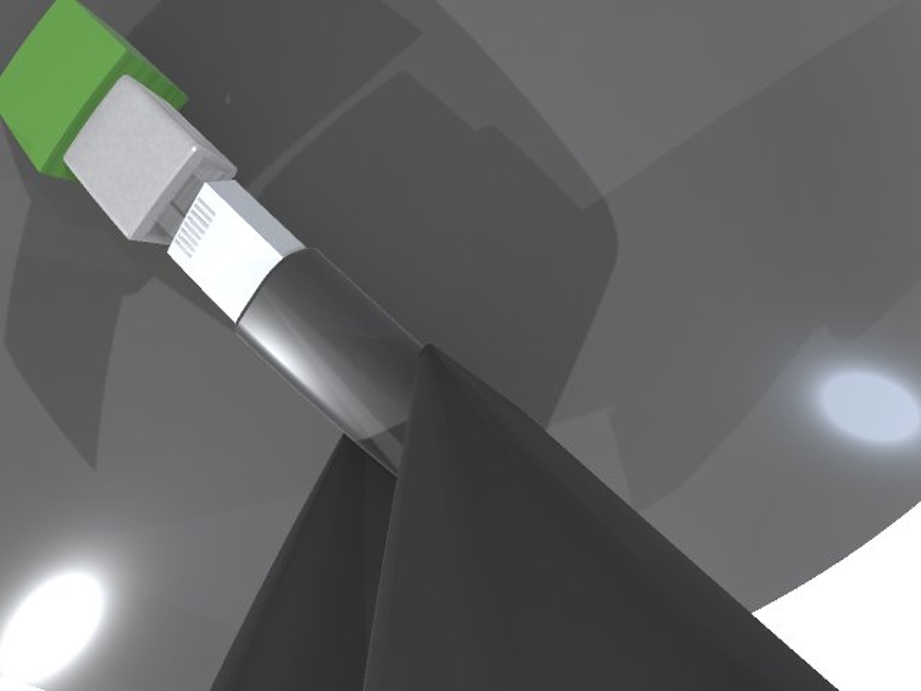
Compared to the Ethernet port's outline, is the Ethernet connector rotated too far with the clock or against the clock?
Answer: against

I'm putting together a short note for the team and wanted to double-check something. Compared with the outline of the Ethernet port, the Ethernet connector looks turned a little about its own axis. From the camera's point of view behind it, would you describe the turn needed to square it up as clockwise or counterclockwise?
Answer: Clockwise
